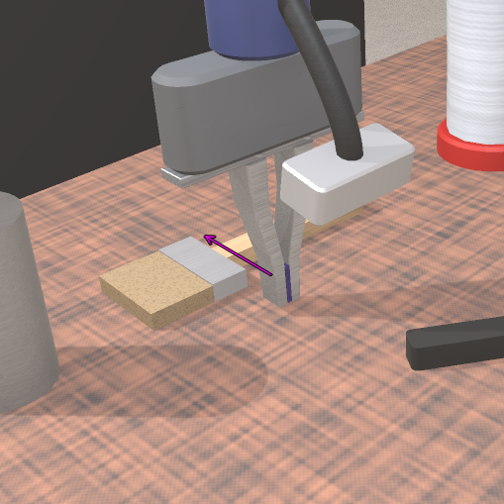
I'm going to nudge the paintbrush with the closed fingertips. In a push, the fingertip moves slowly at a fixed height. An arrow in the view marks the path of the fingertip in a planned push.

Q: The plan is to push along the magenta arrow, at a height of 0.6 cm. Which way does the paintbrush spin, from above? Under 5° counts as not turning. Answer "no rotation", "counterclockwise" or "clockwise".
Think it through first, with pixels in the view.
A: The push goes from (271, 274) to (205, 236).
In the view, it goes mostly left.
The center of mass is at (219, 260).
The push's line passes above the center of mass.
Pushing left, above the center of mass, turns it counterclockwise.
Answer: counterclockwise
